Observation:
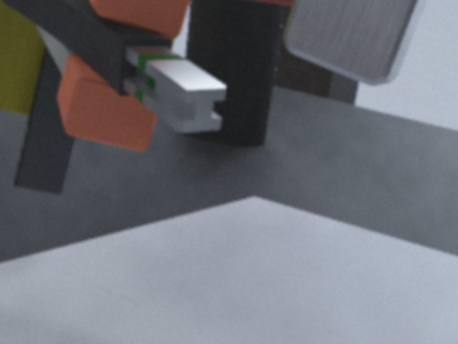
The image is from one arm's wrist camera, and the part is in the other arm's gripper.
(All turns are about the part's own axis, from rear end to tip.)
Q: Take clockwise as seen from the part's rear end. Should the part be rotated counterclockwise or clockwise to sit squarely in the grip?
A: counterclockwise
